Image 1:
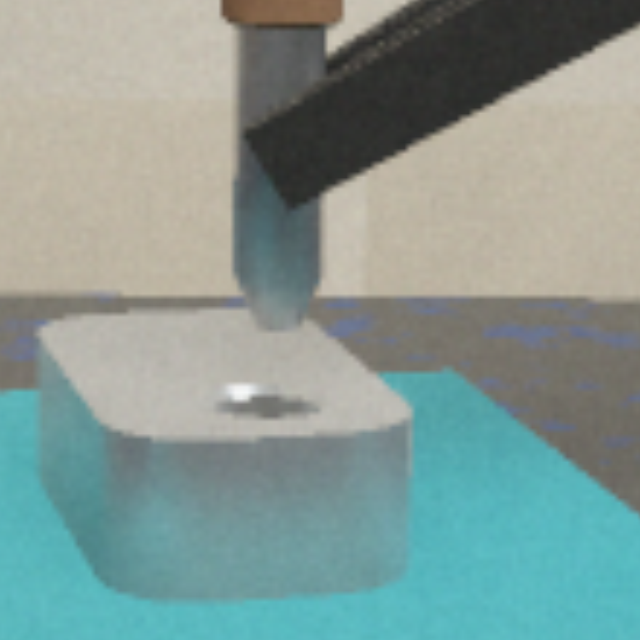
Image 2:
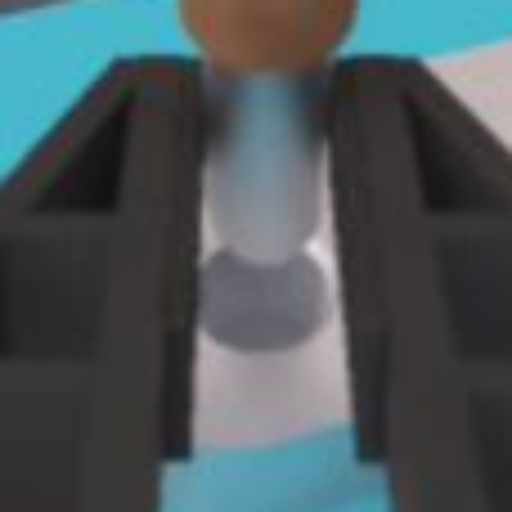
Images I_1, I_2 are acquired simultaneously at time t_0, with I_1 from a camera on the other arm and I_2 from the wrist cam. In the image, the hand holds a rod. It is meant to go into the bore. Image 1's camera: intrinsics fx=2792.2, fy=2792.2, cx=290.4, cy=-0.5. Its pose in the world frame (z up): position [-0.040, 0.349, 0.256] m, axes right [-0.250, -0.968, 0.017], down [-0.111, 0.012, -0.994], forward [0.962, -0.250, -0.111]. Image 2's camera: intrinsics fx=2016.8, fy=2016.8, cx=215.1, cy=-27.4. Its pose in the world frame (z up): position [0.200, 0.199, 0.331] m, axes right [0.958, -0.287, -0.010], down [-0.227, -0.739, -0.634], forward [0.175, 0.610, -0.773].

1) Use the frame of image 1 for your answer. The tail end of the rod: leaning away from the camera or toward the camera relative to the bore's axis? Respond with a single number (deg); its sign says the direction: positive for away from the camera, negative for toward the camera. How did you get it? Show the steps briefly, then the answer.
If it were straight, the rod would be seen about 77° from end-on
It's seen about 77° from end-on
Its tail end leans 77 - 77 = 0°
=> 0

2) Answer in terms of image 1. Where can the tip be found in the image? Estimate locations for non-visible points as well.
[277, 326]

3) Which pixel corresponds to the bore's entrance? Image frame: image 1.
[267, 400]

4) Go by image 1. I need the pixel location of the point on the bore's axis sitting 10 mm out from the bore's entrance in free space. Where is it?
[268, 303]

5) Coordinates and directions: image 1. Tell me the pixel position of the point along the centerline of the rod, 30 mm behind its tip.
[281, 30]

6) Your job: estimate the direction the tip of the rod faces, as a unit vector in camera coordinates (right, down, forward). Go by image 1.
[-0.02, 0.99, 0.11]

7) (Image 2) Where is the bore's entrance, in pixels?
[261, 286]

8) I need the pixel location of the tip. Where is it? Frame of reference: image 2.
[263, 246]

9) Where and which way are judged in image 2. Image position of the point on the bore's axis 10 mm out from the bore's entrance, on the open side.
[262, 221]

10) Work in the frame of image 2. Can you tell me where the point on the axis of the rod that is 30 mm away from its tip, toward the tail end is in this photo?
[267, 14]

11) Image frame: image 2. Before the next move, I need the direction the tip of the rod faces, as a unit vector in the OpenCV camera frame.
[0.01, 0.64, 0.77]

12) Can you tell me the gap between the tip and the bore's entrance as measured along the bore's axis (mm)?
7.7 mm

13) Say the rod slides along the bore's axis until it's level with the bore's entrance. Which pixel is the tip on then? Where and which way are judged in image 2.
[263, 295]

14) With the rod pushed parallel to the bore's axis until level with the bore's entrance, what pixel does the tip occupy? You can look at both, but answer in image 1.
[275, 400]
